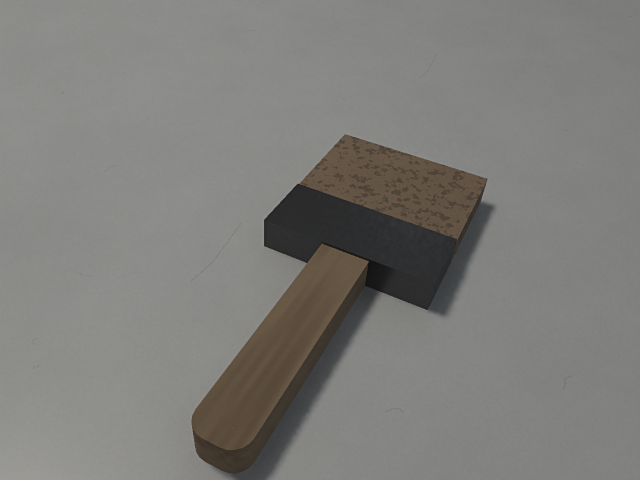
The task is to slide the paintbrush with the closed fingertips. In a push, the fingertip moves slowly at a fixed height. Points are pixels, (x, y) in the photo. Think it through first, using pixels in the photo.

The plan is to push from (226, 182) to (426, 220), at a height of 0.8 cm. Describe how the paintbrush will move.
Center of mass: (356, 245)
Looking along the push, its line passes 2.0 cm left of the center of mass.
Pushing on the left turns it clockwise.
Answer: It slides, and turns clockwise by about 40° (seen from above).
